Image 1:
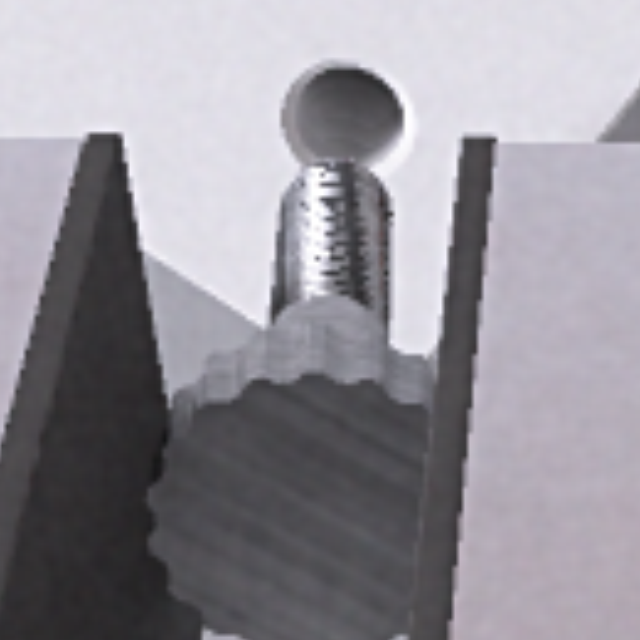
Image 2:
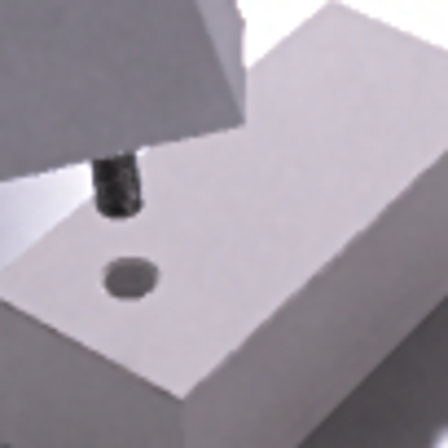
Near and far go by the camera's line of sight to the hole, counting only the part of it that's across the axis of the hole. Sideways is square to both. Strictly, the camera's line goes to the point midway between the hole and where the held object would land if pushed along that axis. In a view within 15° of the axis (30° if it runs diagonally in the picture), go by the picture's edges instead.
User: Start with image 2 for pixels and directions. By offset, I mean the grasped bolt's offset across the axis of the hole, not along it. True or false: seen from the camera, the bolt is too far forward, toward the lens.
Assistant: True

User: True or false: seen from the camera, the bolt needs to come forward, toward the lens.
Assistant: False

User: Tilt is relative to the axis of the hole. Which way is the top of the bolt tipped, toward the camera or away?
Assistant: toward
